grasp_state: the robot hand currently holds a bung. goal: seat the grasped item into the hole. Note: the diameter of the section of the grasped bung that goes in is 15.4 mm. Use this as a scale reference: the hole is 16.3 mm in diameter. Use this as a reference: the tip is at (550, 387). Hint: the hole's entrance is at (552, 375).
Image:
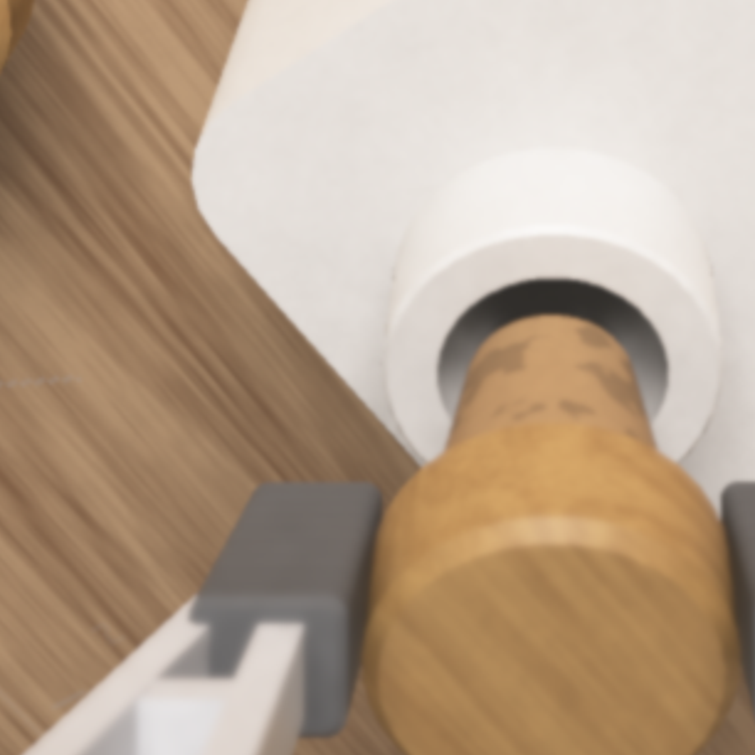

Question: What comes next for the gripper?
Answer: It's lined up and straight, so slide it straight in.
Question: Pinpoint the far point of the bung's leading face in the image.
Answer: (550, 456)
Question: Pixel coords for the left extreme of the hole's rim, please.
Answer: (436, 376)
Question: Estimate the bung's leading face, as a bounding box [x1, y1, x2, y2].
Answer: [465, 315, 635, 456]
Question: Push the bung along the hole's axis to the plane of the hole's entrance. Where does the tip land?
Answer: (550, 377)
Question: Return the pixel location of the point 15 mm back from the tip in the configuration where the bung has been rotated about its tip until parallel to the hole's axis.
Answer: (550, 535)
